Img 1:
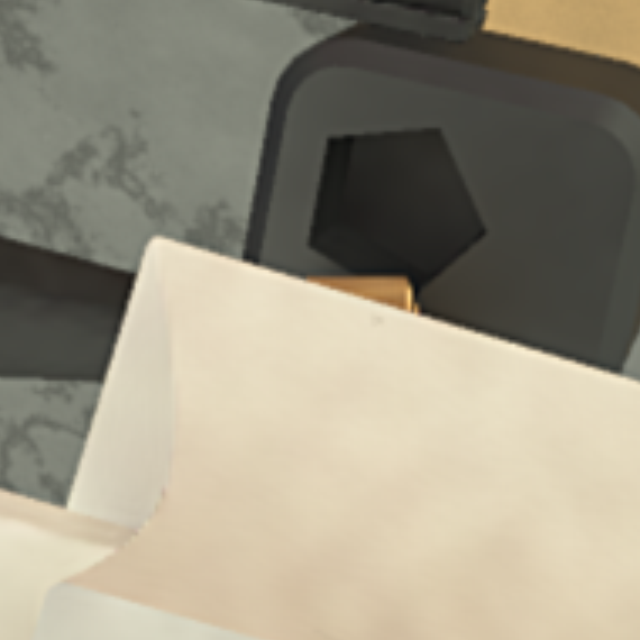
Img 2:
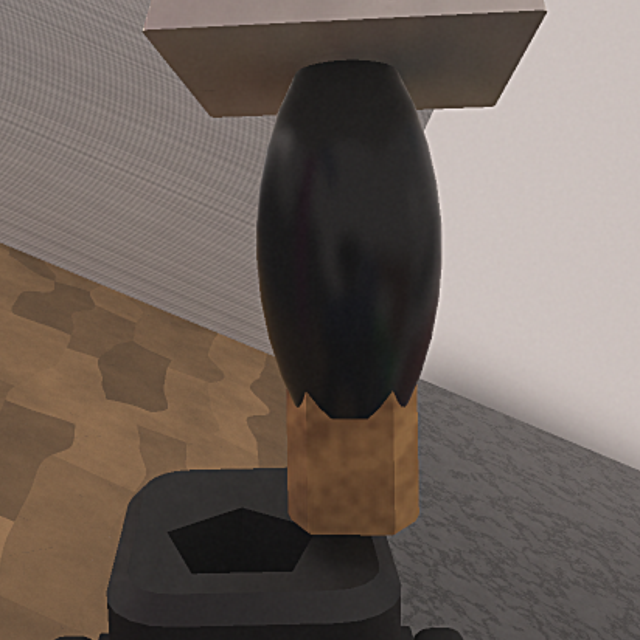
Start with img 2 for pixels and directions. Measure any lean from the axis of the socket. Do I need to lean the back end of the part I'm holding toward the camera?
Yes.
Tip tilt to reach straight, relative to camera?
14° away from the camera.
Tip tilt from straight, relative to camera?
14° toward the camera.
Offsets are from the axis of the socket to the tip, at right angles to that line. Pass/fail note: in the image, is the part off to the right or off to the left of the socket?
Off to the right
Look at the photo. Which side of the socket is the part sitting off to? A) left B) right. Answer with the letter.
B
